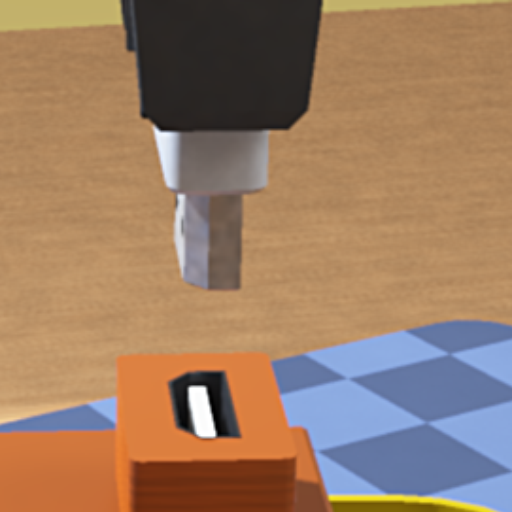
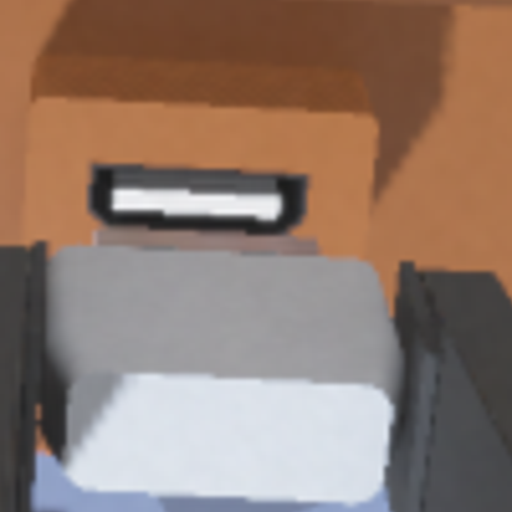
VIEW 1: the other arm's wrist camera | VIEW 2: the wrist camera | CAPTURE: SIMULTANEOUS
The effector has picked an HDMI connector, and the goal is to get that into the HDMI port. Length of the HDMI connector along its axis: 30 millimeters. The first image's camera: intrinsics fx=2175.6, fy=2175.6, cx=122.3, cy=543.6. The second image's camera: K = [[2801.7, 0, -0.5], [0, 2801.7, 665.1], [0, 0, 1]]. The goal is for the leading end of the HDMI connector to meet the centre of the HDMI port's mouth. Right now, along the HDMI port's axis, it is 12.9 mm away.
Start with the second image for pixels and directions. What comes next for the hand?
It's lined up and straight, so push it straight in.
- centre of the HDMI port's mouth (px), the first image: (202, 403)
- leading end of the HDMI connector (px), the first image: (205, 262)
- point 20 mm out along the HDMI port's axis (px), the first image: (206, 180)
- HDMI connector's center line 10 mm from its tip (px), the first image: (207, 147)
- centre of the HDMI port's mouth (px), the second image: (196, 206)
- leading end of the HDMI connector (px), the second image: (203, 264)
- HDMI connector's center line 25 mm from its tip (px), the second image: (222, 405)
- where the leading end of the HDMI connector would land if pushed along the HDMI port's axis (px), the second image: (196, 205)
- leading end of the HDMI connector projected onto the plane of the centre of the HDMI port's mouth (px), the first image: (203, 403)
